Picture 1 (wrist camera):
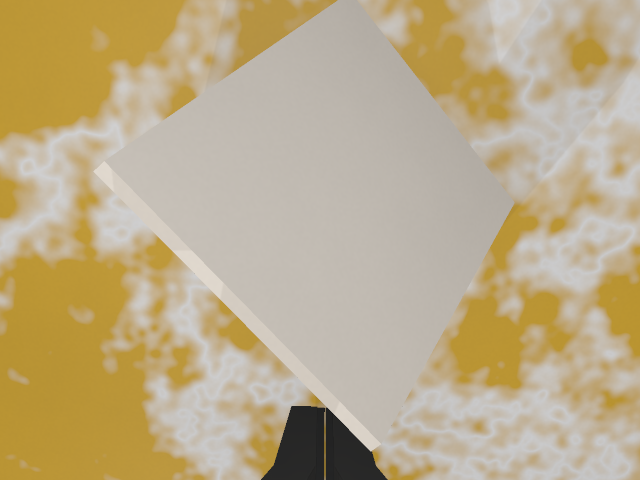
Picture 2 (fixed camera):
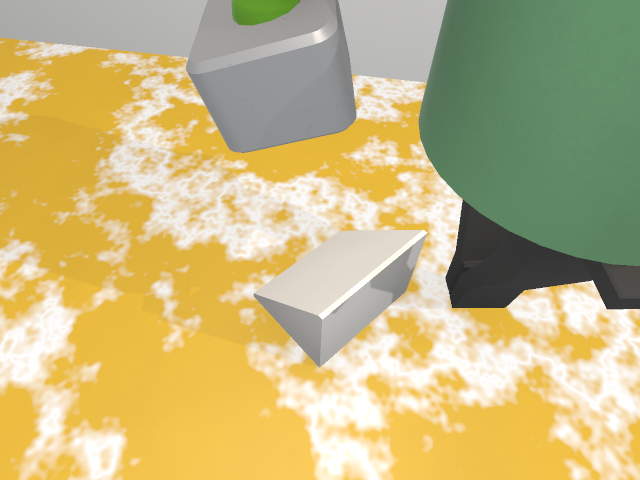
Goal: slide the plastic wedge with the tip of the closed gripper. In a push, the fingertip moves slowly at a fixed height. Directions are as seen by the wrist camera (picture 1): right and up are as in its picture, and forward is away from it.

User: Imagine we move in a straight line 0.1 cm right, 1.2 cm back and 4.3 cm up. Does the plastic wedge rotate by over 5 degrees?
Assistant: Yes.

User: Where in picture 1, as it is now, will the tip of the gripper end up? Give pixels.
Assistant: (328, 268)
